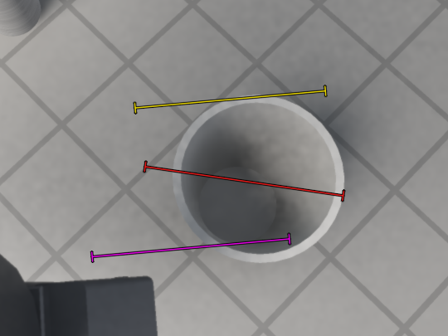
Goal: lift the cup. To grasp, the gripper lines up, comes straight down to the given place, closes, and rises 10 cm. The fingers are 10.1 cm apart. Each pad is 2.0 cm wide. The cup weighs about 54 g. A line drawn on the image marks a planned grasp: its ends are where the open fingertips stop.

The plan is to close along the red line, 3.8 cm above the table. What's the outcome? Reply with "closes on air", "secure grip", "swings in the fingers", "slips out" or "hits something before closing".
secure grip
